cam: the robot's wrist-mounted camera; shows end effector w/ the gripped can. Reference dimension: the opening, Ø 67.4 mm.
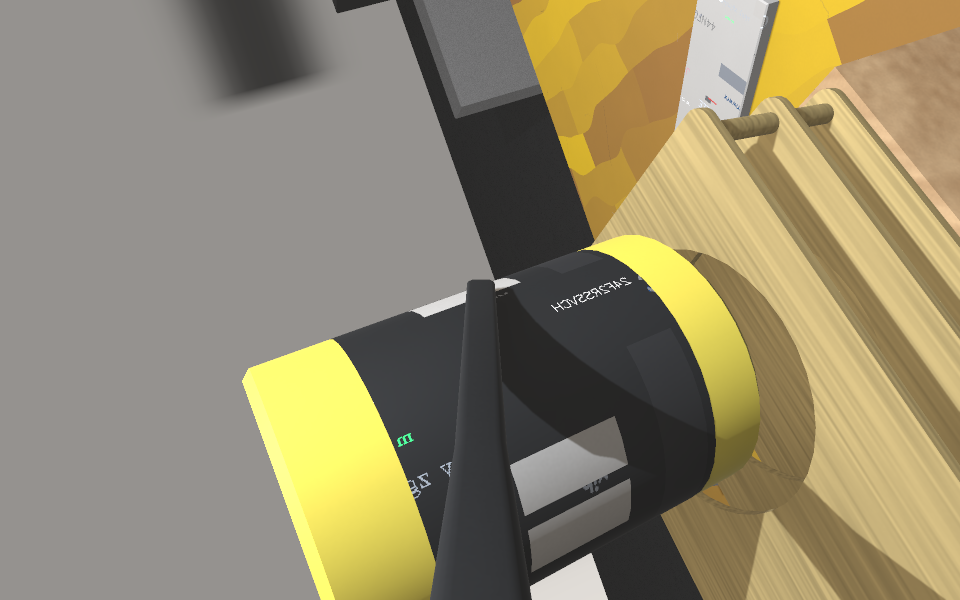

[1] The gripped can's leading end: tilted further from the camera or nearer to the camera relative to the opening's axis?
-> nearer
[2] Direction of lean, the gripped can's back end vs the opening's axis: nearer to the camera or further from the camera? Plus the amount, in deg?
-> 5 degrees further
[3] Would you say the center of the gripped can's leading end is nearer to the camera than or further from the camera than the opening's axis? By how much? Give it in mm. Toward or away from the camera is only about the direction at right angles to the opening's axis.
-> 1 mm further
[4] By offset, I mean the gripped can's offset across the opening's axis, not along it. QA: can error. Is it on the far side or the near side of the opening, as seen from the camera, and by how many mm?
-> Far side, 1 mm
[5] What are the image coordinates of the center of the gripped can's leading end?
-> x=665, y=354
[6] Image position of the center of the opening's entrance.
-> x=697, y=381
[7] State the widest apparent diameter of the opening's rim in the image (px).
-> 281
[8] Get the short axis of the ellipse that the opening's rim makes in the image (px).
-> 178
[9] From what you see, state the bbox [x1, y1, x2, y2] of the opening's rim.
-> [613, 249, 815, 514]
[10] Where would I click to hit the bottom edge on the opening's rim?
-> x=751, y=514
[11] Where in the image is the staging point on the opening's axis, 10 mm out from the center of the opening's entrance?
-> x=666, y=392
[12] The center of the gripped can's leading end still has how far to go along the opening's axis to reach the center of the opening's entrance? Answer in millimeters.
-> 5 mm
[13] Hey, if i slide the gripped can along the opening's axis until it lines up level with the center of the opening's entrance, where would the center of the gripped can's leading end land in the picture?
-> x=681, y=349
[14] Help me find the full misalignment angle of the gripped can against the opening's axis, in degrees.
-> 6
